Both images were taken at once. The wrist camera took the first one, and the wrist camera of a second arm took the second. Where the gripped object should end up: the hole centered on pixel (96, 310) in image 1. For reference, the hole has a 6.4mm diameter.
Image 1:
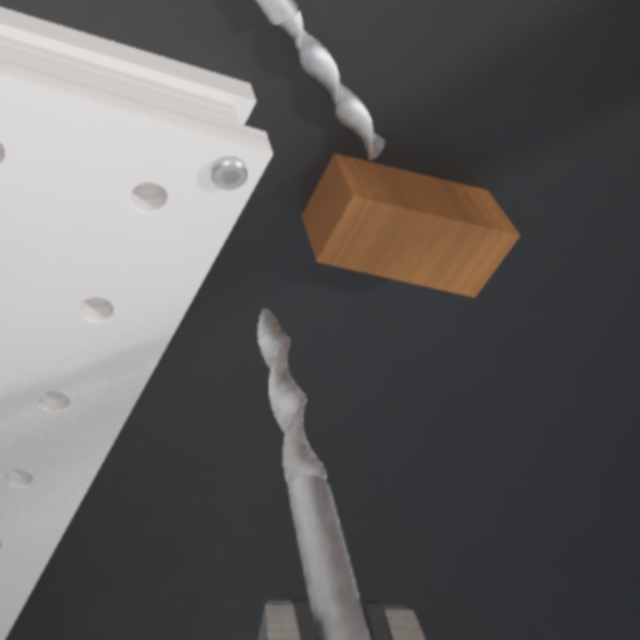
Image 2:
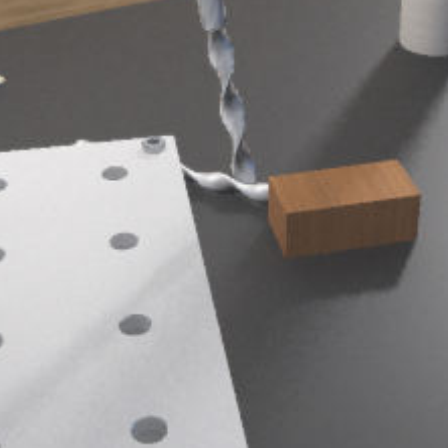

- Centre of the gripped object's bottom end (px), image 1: x=270, y=320
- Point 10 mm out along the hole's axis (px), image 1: x=94, y=354
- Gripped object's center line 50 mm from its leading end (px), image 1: x=333, y=595
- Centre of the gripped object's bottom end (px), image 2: x=246, y=181
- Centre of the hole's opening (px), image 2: x=123, y=241
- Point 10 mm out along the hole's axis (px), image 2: x=120, y=202
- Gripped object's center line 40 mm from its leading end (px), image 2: x=212, y=9
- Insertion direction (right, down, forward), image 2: [0.03, 0.83, 0.56]
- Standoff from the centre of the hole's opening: 4 mm
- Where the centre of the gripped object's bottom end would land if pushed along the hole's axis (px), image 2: x=246, y=196
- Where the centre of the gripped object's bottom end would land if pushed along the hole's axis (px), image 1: x=265, y=303
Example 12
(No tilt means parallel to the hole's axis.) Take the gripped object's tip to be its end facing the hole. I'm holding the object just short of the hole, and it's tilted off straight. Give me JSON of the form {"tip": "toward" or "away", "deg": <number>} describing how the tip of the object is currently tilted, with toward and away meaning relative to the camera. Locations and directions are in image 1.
{"tip": "away", "deg": 14.2}
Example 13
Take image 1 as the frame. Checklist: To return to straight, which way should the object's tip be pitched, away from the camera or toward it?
The tip should be pitched 14.2° toward the camera.
